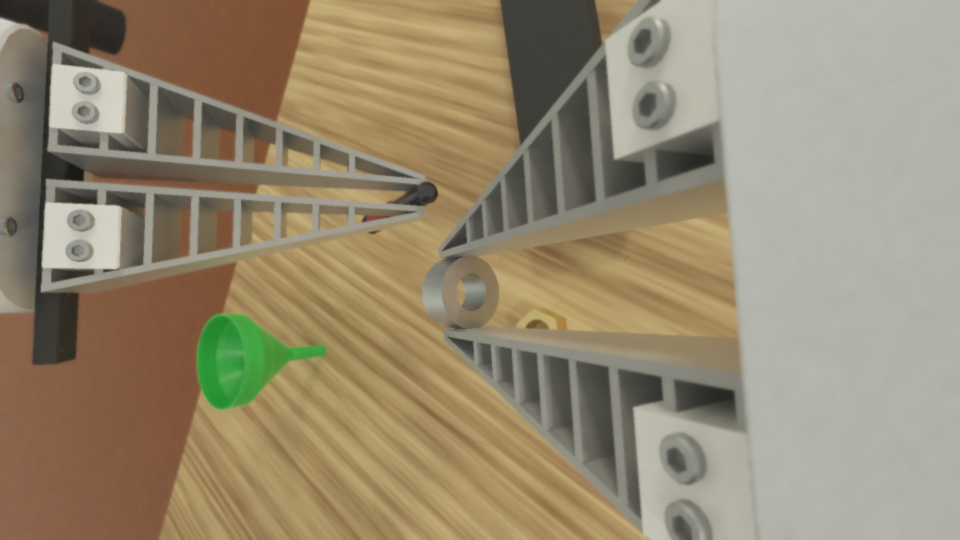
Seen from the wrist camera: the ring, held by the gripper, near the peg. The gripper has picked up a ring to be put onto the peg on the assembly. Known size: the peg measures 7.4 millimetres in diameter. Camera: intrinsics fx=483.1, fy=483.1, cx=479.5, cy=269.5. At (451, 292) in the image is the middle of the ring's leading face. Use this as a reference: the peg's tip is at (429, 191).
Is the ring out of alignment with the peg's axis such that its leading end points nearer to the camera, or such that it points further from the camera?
Nearer
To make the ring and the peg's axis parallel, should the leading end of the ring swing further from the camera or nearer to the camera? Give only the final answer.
Further
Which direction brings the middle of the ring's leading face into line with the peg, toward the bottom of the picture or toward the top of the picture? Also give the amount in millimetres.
Up, 33.0 mm
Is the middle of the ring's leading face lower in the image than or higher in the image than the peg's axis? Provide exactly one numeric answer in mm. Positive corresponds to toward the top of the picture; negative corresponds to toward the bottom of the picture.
-33.0
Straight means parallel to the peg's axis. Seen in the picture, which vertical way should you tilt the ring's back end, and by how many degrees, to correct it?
Up, 4°
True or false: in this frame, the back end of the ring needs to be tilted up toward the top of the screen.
True
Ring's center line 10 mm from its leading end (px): (471, 292)
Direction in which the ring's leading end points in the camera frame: [-0.63, 0.05, 0.77]
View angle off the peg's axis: 26°
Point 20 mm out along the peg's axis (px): (455, 176)
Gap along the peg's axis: 10.2 mm
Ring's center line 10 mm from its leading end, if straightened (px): (465, 291)
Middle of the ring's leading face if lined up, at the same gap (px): (442, 184)
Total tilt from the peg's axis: 11°
